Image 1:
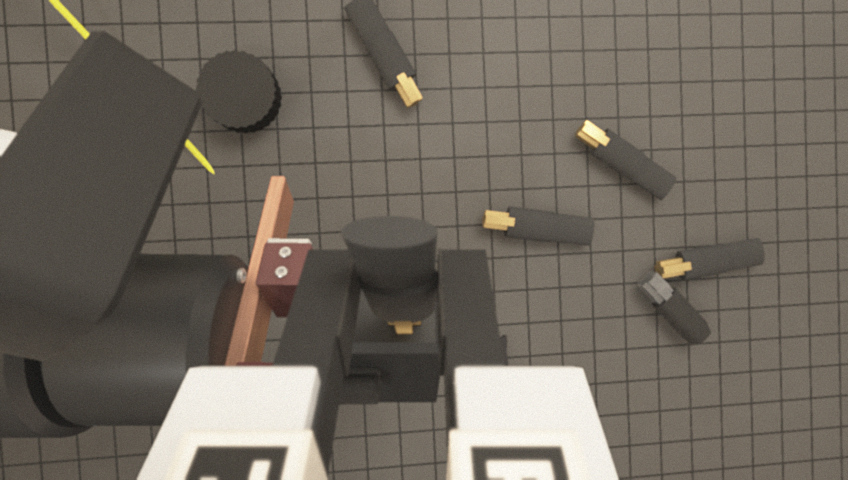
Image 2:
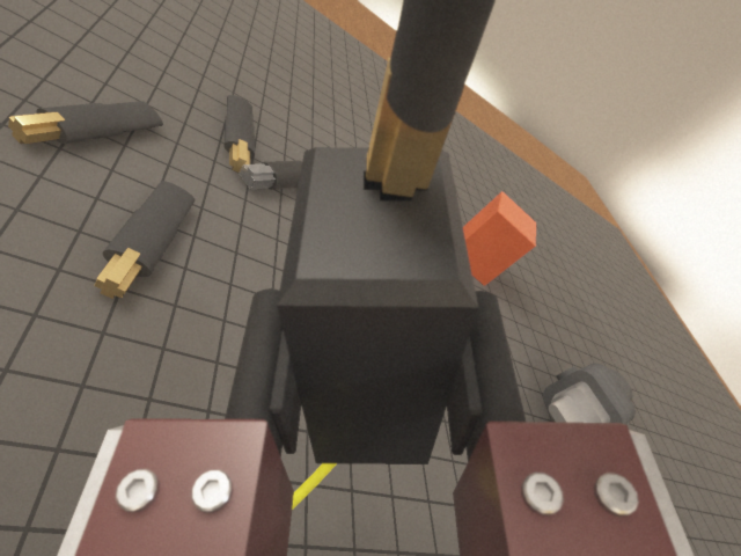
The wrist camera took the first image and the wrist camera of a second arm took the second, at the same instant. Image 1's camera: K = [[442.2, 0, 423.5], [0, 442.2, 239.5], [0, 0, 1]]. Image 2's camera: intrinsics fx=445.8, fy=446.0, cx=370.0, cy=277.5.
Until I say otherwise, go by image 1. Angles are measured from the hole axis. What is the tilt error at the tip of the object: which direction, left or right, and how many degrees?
Right, 2°
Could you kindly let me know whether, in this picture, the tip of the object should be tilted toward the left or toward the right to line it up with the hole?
The tip should be tilted toward the left.
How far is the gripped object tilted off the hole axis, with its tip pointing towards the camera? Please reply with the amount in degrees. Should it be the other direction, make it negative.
-10
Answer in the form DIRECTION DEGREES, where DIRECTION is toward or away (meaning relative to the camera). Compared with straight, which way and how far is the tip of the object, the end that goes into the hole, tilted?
away 10
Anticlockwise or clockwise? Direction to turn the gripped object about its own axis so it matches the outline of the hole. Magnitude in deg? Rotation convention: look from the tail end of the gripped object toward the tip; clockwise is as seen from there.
0°
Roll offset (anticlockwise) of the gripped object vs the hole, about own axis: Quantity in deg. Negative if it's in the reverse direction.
0
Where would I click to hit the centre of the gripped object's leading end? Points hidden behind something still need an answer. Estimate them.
(405, 317)
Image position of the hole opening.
(405, 318)
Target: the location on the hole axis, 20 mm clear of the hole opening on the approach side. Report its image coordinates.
(403, 288)
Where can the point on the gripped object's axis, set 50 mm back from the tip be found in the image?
(394, 259)
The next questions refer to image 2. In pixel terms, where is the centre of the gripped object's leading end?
(396, 175)
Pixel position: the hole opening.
(395, 180)
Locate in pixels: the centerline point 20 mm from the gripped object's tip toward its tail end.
(434, 43)
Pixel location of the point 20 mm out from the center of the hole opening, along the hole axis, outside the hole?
(403, 47)
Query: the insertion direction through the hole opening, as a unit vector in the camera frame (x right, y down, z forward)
[-0.01, 0.65, 0.76]
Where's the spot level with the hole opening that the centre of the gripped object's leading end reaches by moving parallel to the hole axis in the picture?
(395, 180)
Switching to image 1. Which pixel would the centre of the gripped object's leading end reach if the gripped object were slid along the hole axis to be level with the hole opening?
(405, 318)
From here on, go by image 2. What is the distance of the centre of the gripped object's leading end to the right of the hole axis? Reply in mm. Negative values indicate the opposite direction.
0.1
